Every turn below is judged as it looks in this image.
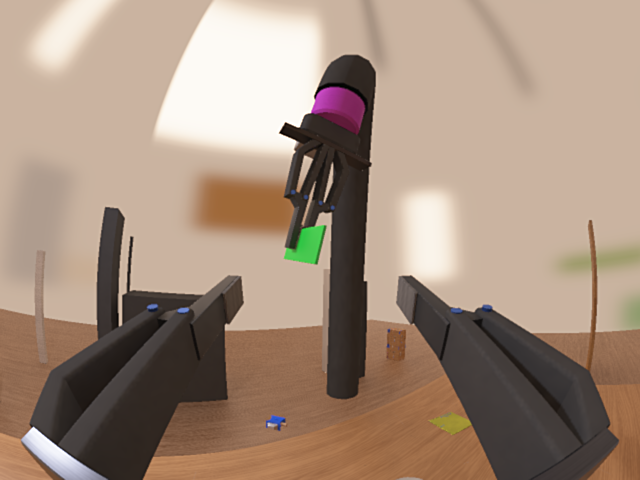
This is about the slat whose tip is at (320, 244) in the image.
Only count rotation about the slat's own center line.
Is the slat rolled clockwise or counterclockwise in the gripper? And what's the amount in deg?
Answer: counterclockwise, 2°
